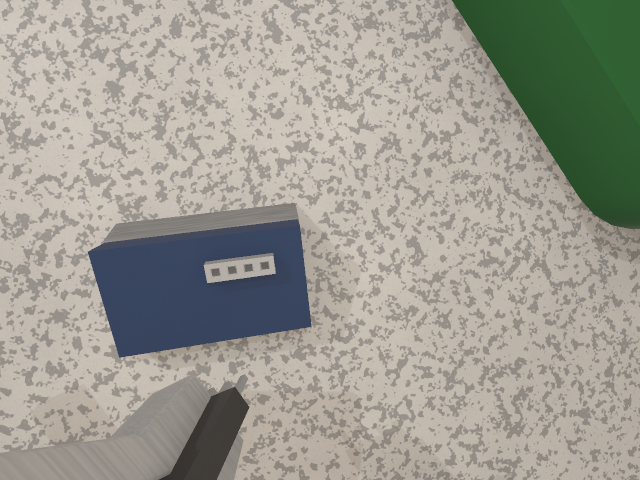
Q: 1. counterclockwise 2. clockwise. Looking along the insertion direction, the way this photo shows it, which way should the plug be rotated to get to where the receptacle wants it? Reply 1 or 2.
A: 2
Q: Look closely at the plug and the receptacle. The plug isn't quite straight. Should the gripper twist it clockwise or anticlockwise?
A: clockwise
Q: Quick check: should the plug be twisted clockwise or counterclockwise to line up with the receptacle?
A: clockwise
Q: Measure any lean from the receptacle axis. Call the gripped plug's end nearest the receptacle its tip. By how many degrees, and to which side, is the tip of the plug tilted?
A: 15° to the right
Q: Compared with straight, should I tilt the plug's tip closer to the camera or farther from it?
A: Farther from the camera.
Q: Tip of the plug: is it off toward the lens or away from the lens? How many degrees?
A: Toward the lens, 7°
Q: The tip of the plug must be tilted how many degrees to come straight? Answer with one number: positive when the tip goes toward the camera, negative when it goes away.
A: -7°
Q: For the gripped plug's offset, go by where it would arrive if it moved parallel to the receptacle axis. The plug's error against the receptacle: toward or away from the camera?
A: Away
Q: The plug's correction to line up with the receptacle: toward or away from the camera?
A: Toward
